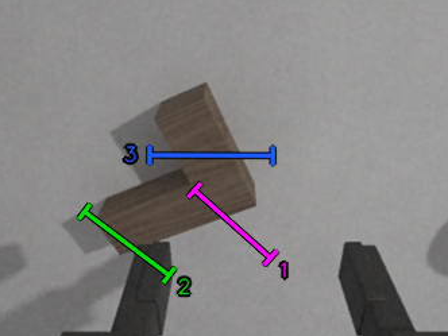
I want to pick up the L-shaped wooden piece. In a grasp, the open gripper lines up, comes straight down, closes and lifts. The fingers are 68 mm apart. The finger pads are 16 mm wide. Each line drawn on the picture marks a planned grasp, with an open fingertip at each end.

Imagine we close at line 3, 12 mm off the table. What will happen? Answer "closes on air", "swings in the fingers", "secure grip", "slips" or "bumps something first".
secure grip
